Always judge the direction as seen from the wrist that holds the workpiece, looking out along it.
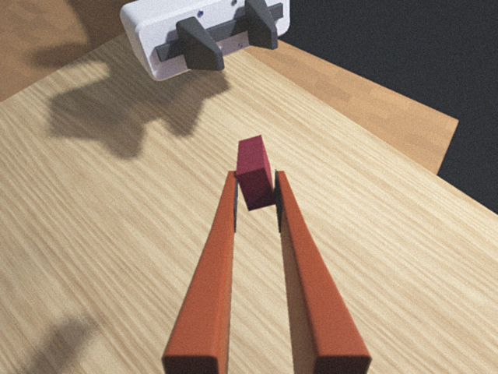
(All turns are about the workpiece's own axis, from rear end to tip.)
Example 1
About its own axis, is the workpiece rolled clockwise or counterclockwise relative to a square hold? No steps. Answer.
Counterclockwise
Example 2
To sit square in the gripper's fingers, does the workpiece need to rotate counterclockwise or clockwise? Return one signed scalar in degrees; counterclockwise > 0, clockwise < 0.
-16.7
